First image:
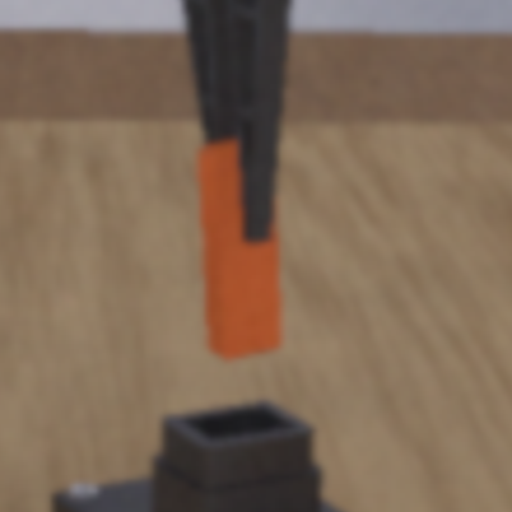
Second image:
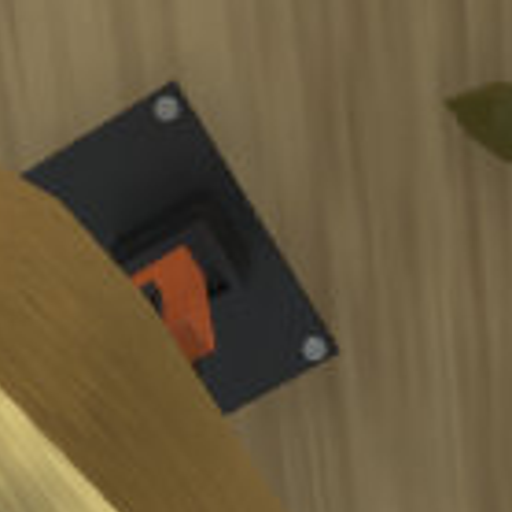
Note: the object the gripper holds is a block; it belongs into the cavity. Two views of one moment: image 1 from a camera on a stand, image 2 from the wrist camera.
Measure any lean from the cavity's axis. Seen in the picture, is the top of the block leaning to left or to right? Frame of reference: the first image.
left
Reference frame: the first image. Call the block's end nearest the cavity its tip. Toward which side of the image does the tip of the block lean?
Right
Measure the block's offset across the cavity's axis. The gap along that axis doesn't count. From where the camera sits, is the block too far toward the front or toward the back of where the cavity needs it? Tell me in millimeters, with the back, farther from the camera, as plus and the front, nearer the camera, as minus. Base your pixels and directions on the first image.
-8 mm
